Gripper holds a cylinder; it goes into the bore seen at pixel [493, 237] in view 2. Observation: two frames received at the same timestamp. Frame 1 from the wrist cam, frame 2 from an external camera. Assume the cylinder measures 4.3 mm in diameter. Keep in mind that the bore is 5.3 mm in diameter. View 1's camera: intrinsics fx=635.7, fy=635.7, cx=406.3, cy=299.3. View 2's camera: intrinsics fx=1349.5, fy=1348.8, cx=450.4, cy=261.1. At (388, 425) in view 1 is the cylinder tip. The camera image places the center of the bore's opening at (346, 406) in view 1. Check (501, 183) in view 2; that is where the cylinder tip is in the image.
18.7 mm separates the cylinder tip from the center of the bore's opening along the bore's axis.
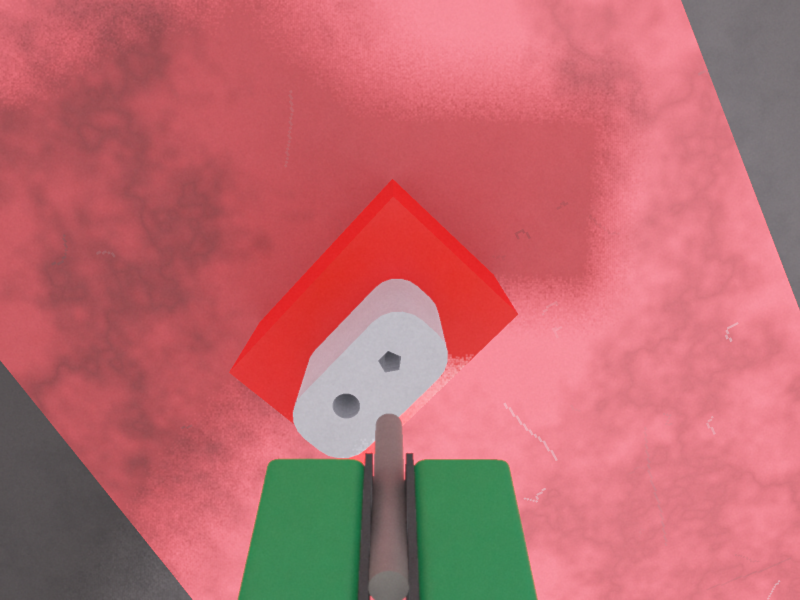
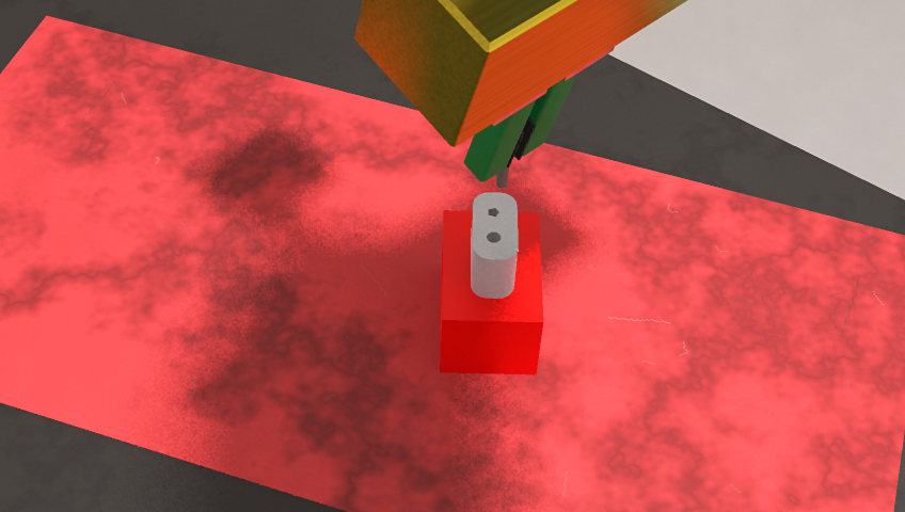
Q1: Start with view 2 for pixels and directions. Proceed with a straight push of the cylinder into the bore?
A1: No. Move the cylinder 1.2 mm left and 9.9 mm towards the camera. Then guide it straight in.
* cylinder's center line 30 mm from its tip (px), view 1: (388, 550)
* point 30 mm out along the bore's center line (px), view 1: (332, 498)
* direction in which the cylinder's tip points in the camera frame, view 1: [-0.03, -0.29, 0.96]
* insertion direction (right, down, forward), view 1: [-0.03, -0.29, 0.96]
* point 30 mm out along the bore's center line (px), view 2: (498, 182)
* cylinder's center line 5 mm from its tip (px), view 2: (502, 174)
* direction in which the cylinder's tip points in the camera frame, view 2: [-0.03, 0.63, 0.78]
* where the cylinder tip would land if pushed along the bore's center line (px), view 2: (498, 217)
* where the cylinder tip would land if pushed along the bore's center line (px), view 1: (389, 377)
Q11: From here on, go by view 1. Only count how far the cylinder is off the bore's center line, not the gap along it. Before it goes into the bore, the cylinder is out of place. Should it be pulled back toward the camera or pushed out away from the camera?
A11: Pushed out
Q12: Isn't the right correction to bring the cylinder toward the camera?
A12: No
